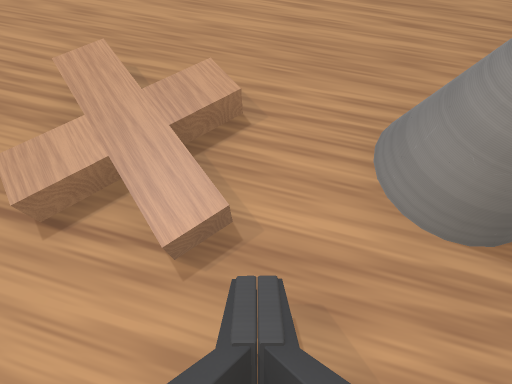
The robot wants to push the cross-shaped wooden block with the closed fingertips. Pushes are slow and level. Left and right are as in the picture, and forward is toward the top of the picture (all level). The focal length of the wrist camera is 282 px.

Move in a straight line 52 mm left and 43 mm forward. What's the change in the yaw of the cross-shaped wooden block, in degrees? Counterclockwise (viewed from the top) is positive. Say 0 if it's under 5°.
-15
